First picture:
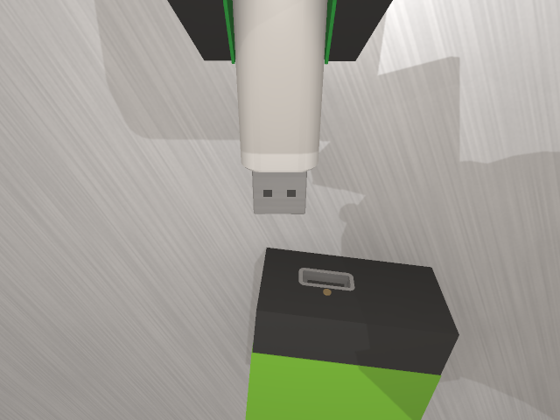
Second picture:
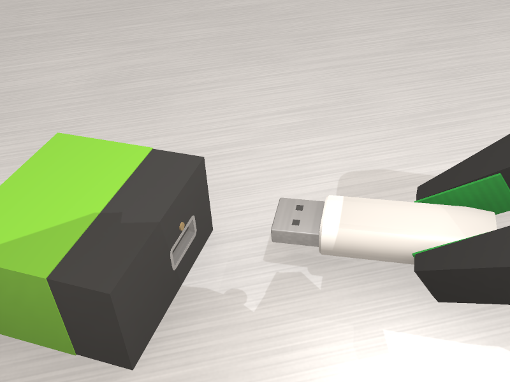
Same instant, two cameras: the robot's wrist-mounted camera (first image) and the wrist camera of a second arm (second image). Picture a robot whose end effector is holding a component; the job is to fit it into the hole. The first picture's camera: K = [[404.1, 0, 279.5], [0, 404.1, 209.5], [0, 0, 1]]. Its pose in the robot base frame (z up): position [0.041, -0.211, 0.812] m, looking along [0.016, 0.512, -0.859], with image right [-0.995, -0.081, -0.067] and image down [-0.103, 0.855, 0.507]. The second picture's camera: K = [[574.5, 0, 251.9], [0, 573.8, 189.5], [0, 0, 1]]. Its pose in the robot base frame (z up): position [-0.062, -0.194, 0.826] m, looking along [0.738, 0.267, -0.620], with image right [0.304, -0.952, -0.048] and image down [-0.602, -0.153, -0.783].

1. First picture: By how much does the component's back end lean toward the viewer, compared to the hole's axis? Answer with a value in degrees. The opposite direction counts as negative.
2

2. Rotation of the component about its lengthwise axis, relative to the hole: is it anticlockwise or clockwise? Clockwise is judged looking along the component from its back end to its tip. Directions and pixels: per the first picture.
anticlockwise

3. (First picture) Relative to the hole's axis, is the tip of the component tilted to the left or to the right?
right

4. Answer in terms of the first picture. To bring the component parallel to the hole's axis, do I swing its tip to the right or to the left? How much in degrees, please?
left, 5 degrees

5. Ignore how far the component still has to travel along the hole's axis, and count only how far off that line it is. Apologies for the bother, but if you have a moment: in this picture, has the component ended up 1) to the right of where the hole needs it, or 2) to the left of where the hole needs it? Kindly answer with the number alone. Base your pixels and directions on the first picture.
2

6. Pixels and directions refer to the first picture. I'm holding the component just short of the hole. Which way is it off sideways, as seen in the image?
Left.
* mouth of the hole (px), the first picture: (326, 279)
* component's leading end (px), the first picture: (279, 209)
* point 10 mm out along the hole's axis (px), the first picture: (332, 248)
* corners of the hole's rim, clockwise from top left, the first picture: (302, 270), (349, 275), (350, 288), (302, 282)
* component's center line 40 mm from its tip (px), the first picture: (279, 24)
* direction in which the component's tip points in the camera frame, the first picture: [0.00, 0.85, 0.53]
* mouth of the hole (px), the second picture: (183, 242)
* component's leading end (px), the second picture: (275, 219)
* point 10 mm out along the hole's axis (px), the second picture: (221, 250)
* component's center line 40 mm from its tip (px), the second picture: (440, 235)
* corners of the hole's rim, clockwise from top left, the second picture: (192, 218), (194, 232), (174, 266), (171, 252)
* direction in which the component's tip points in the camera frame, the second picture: [-0.97, -0.08, 0.23]
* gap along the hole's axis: 19 mm
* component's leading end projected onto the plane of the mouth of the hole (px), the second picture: (205, 206)
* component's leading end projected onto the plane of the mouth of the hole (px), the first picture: (272, 272)

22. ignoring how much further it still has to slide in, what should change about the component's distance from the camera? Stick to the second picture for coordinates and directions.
make it closer

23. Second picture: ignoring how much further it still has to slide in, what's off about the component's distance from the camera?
it's too far
